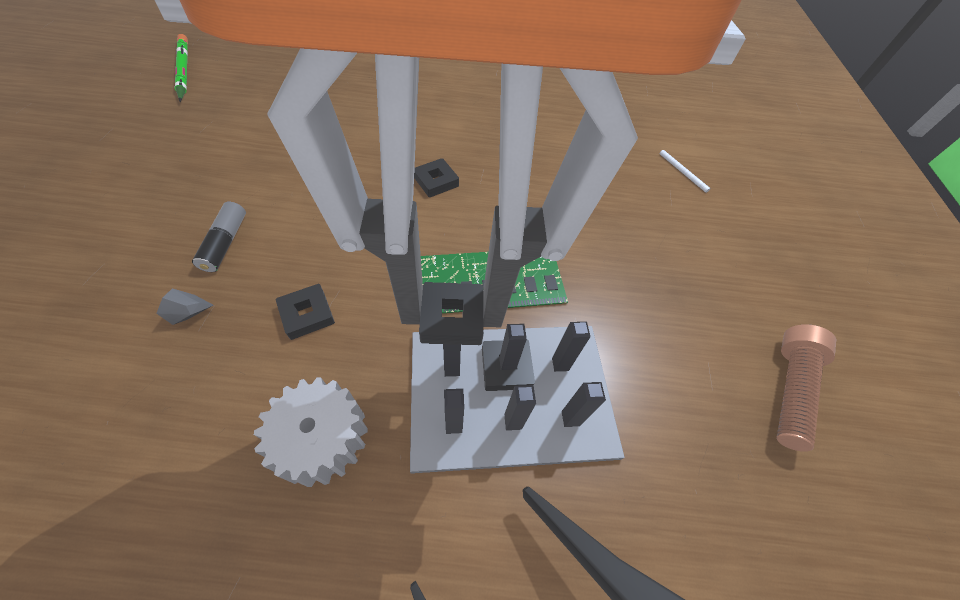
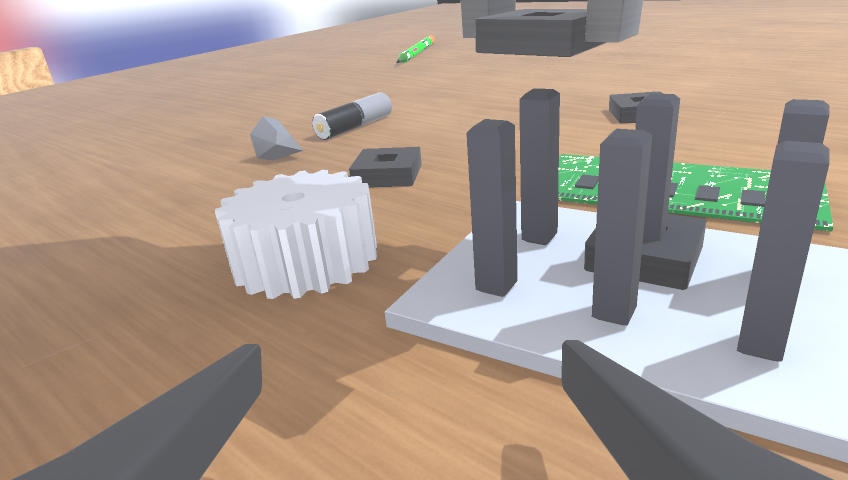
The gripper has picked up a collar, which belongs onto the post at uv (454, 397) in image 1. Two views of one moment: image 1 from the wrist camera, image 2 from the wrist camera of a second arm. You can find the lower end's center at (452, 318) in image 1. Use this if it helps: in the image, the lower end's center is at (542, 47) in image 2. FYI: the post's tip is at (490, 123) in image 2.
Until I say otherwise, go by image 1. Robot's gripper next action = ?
Swing the collar's top 2 deg towards the camera, pivoting on its lower end. Roll it 4 deg counterclockwise, as seen from its top. Shift the collar 1 mm right and 33 mm towards the camera. Then push it straight on.

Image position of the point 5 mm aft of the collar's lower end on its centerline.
(452, 312)

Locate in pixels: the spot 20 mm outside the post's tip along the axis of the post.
(454, 380)

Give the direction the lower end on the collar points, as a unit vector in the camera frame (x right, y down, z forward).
[-0.07, 0.57, 0.82]

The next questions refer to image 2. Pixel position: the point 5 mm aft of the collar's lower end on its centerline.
(543, 27)

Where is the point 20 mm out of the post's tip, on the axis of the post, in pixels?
(487, 33)

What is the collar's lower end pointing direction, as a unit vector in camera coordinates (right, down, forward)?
[0.05, 0.90, 0.43]

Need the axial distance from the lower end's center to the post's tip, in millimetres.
11

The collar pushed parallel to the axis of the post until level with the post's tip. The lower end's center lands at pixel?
(542, 90)

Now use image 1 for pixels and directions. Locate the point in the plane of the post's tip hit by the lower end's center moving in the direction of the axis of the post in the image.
(452, 330)
